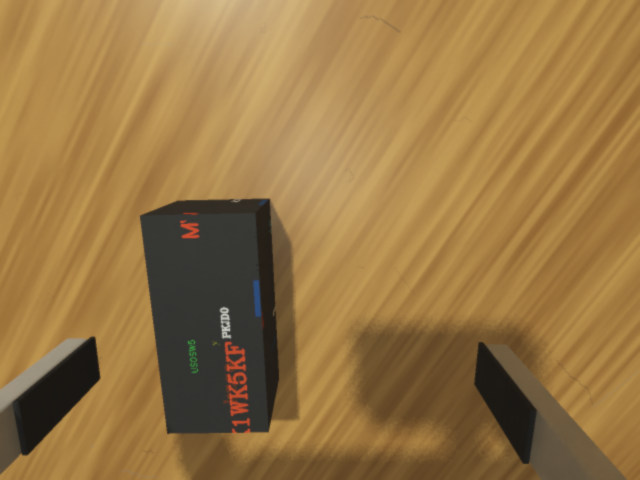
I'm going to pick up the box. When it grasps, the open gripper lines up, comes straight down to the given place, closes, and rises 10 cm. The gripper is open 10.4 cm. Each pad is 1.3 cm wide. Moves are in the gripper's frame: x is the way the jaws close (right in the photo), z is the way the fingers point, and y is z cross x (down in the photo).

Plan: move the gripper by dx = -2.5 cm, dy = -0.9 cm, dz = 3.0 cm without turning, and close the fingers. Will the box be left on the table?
No
